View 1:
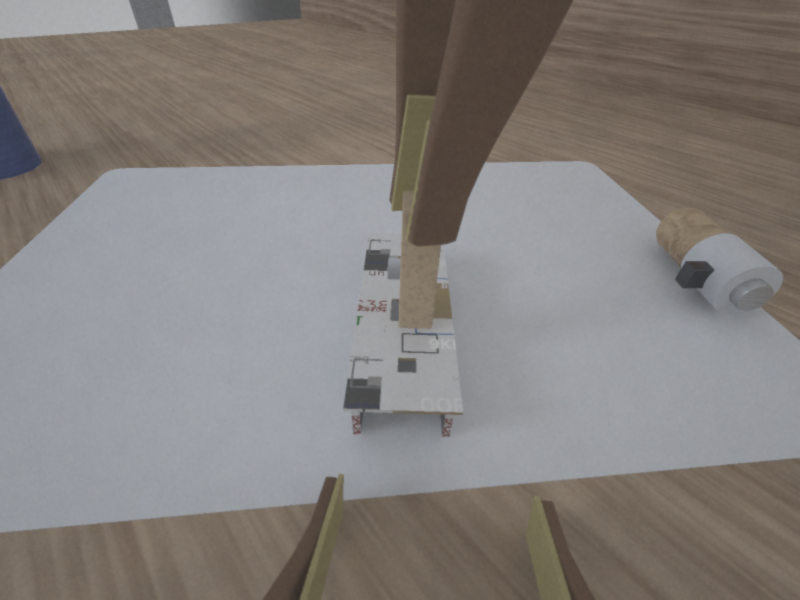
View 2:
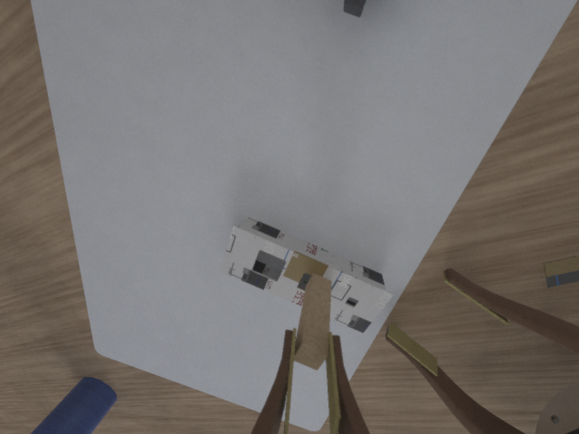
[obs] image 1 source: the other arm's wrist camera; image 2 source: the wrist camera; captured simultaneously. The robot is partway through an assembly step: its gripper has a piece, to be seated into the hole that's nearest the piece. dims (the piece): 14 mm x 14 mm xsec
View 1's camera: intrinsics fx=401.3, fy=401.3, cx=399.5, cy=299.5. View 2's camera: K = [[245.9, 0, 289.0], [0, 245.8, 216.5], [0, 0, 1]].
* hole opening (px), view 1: (407, 309)
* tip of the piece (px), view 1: (414, 317)
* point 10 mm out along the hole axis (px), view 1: (408, 292)
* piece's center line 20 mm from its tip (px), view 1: (417, 281)
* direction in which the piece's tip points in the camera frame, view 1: [-0.03, 0.76, 0.66]
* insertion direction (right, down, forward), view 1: [-0.03, 0.76, 0.65]
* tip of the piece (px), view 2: (318, 284)
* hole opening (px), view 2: (310, 284)
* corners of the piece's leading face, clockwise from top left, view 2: (313, 272), (332, 280), (323, 295), (305, 287)
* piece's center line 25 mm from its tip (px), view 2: (315, 311)
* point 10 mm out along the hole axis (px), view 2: (308, 294)
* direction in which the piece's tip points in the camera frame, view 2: [0.18, -0.41, 0.90]
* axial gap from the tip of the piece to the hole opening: 0.2 mm
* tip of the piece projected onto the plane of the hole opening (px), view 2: (318, 283)
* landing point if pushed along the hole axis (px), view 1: (414, 317)
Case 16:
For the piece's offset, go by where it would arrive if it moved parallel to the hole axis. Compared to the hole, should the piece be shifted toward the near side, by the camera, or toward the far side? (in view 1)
Toward the far side, 4.9 mm.
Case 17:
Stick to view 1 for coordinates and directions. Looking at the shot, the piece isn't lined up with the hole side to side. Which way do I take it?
Left
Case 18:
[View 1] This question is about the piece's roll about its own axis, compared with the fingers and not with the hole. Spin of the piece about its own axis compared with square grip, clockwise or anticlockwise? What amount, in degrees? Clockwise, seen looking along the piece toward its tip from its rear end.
clockwise, 18 degrees
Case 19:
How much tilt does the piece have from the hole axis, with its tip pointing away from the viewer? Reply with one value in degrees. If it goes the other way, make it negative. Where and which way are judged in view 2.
0
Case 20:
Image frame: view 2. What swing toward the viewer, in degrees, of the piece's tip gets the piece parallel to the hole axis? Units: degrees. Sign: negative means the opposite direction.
0
